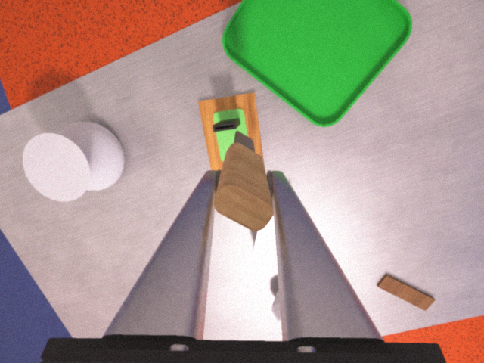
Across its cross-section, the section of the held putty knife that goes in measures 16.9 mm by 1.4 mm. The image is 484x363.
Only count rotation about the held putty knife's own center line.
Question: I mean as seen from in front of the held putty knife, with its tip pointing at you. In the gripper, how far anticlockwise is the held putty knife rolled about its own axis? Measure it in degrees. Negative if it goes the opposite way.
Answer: 30.8

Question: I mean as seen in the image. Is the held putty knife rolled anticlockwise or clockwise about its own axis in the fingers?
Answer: Clockwise
